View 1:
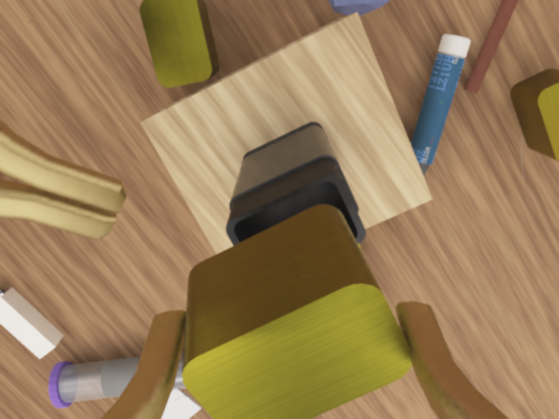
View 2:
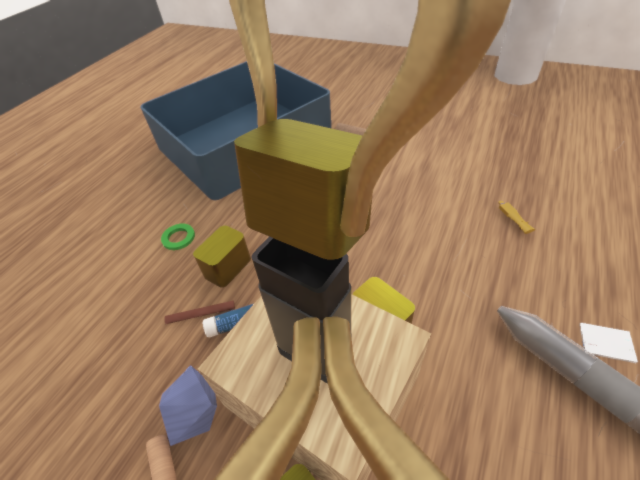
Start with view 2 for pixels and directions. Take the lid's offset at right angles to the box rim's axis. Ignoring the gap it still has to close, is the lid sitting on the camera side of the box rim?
Yes

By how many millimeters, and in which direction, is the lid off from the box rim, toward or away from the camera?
3 mm toward the camera

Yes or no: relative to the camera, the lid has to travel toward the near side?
No

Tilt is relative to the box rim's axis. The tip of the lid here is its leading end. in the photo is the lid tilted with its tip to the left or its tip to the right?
left

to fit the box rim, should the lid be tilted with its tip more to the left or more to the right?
right

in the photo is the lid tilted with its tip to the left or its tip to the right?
left

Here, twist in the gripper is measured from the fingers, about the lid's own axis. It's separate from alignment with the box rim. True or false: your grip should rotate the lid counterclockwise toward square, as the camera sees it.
False

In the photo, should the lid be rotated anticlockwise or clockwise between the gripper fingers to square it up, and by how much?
It should be rotated 24° clockwise between the fingers.

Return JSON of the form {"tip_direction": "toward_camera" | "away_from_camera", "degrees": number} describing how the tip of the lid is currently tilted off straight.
{"tip_direction": "toward_camera", "degrees": 10}

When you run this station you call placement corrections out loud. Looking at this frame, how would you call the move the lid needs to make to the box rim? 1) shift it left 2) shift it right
1

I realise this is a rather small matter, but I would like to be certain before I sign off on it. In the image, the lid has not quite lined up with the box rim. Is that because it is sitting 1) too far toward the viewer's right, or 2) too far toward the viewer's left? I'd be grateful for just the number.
1
